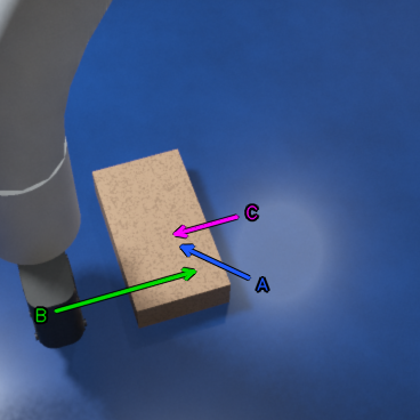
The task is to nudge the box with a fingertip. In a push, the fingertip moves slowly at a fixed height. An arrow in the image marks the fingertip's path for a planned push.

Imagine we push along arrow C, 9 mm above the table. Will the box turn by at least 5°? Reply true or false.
false

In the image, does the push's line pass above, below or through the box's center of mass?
Through it

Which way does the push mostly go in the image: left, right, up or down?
left

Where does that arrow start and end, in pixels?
From [236, 216] to [175, 233]
